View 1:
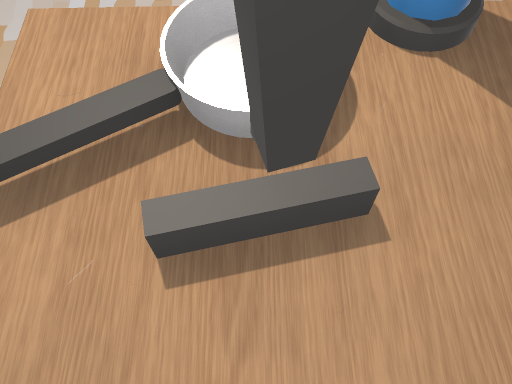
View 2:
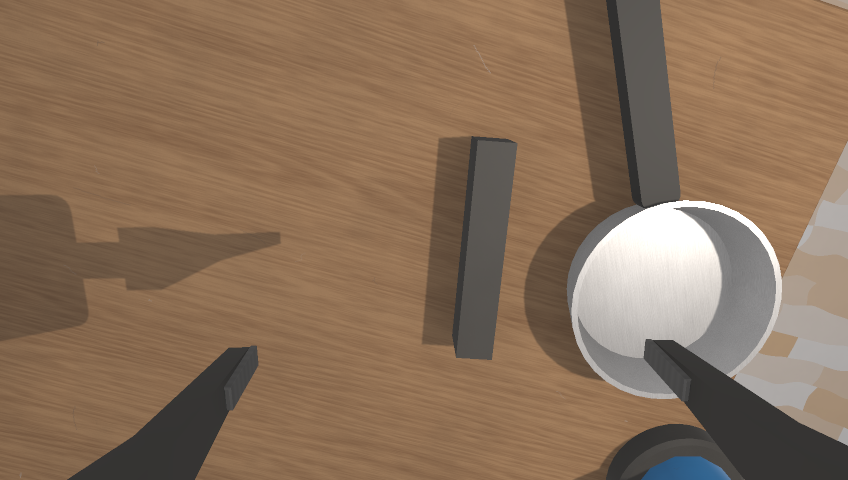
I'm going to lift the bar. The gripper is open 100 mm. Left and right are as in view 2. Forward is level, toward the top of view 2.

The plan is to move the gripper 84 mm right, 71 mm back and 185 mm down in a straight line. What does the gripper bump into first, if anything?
The bar
